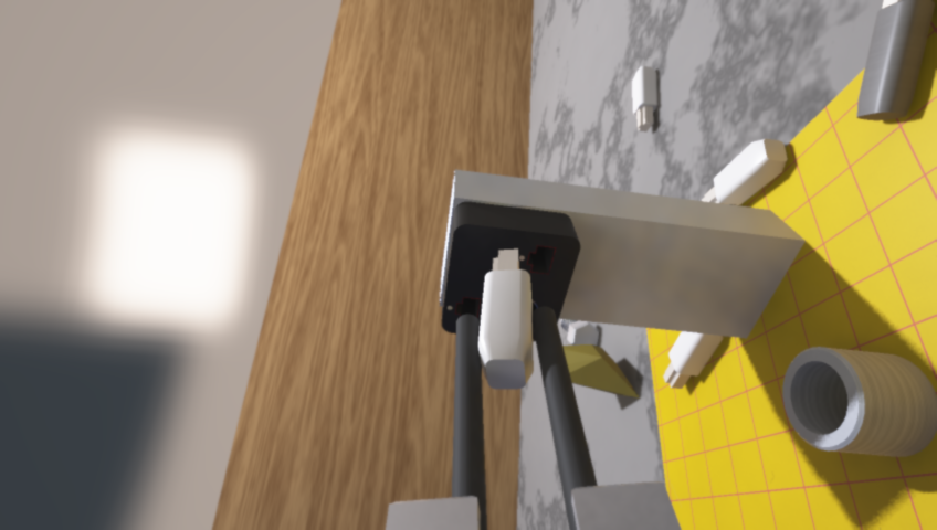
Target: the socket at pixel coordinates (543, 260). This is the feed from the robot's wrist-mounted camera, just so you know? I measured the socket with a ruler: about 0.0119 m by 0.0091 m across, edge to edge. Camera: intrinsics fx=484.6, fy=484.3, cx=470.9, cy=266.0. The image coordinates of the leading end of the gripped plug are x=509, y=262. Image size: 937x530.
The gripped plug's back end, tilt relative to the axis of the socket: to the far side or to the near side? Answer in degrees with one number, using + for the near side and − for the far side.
-1.2
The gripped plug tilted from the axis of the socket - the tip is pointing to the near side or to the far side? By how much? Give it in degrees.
1.2° to the near side
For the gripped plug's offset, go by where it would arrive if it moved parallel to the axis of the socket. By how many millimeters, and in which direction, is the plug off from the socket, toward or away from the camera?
12 mm toward the camera
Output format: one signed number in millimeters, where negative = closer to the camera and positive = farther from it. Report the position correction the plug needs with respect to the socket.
12
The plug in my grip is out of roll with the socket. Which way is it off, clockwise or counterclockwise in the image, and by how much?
Counterclockwise, by 14.8°.
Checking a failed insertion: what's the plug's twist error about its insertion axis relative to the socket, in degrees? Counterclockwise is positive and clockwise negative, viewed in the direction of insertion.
14.8°
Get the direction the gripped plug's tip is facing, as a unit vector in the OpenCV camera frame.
[0.08, -0.59, 0.81]
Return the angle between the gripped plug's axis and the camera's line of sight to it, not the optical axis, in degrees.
35.5
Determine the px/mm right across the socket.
2.6
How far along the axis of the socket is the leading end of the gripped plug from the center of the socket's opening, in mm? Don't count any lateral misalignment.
16 mm
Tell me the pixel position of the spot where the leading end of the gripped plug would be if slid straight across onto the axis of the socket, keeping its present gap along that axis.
x=548, y=284
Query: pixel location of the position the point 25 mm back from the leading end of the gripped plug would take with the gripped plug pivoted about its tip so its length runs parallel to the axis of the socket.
x=515, y=307
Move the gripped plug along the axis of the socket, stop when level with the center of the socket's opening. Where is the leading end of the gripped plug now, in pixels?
x=506, y=239
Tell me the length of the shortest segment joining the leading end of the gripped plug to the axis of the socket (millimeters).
17
